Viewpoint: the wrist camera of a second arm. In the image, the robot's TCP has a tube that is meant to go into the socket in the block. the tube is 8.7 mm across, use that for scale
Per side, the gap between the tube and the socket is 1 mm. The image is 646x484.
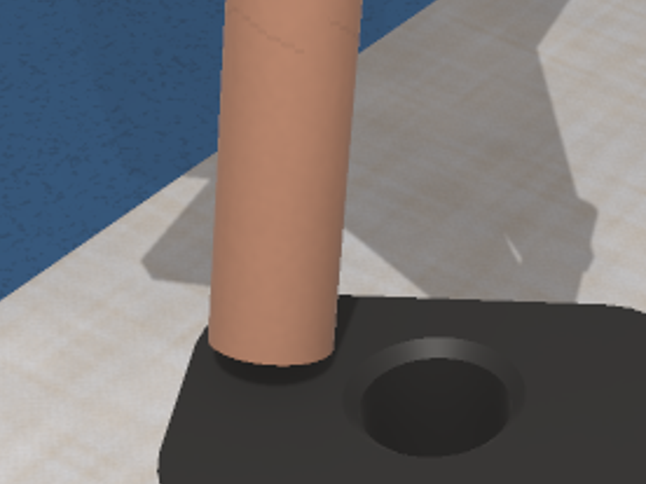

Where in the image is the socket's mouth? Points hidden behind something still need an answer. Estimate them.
(434, 395)

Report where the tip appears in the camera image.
(271, 342)

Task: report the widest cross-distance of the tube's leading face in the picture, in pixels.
126

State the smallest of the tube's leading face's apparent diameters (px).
44

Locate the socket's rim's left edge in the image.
(358, 403)

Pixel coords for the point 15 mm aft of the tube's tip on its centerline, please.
(285, 132)

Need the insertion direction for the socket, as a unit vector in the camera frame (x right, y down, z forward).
[0.00, 0.72, 0.69]

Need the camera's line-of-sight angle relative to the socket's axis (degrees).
49

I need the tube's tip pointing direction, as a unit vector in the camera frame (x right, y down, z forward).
[-0.13, 0.90, 0.41]

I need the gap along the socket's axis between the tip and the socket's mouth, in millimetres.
1.7

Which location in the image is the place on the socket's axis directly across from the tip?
(433, 376)

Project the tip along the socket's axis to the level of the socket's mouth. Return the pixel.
(273, 361)

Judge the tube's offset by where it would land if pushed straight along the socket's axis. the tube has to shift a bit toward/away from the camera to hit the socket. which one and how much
toward, 5.5 mm

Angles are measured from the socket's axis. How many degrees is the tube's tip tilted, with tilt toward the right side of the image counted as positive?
-11°

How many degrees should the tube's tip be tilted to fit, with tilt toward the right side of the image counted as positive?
11°

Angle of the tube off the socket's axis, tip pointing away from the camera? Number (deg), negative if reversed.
-18

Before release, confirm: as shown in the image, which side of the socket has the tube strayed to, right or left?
Left
